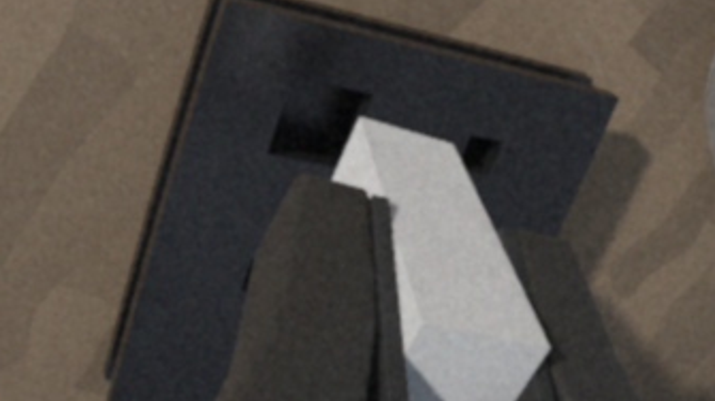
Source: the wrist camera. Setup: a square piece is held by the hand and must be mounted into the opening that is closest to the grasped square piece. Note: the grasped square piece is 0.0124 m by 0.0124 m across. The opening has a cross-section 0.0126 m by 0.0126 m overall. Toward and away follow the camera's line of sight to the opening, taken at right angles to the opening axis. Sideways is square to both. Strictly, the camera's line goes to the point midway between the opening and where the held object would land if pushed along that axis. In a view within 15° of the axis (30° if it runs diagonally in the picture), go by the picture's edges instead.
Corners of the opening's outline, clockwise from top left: [293, 76], [373, 94], [345, 169], [266, 154]
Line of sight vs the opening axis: 30°
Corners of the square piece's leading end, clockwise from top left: [360, 116], [452, 144], [412, 224], [322, 201]
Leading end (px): [387, 173]
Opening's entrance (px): [320, 124]
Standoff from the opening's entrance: 20.8 mm

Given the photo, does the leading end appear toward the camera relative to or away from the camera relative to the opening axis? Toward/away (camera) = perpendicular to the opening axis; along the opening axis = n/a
Toward

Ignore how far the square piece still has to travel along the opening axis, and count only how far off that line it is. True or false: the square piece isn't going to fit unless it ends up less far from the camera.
False

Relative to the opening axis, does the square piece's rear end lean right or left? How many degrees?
Left, 8°
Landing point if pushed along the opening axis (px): [342, 104]
